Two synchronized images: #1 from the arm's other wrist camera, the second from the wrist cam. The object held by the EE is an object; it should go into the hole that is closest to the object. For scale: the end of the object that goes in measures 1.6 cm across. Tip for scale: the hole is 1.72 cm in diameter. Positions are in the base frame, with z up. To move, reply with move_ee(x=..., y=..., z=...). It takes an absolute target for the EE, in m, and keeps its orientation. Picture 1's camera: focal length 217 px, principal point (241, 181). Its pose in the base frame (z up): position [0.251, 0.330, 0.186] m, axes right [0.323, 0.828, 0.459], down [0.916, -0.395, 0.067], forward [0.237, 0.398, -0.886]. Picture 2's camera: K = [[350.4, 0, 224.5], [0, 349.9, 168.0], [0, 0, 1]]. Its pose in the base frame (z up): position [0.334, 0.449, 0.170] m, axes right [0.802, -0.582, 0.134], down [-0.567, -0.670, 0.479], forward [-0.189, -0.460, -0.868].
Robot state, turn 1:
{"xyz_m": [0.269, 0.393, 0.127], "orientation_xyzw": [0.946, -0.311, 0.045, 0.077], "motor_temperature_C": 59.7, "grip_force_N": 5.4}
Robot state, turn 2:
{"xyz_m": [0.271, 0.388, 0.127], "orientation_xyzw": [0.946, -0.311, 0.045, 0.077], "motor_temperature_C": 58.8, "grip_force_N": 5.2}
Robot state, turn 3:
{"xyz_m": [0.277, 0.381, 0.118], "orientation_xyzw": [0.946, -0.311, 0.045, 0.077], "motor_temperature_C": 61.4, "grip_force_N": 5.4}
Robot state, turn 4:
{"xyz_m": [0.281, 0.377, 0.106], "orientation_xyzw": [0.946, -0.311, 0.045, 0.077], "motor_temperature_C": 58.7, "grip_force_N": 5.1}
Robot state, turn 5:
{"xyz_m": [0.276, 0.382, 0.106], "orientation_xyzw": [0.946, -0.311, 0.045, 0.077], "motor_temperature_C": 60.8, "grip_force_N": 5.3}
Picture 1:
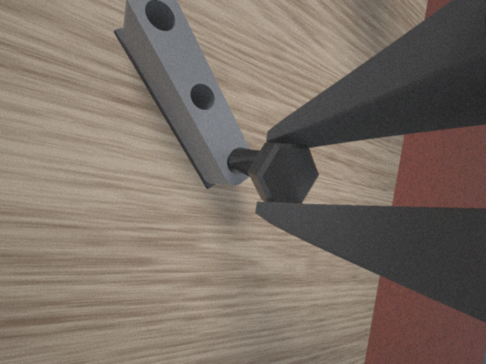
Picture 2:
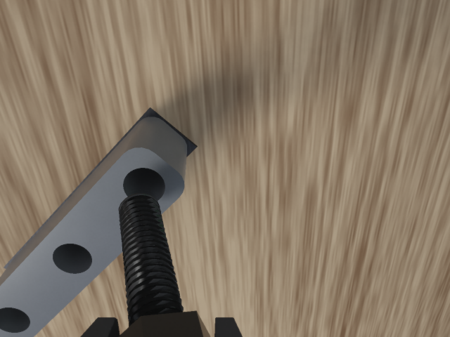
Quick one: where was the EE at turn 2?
[0.271, 0.388, 0.127]
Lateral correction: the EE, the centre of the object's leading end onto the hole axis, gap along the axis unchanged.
move_ee(x=0.279, y=0.385, z=0.106)
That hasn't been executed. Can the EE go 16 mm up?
move_ee(x=0.276, y=0.382, z=0.122)
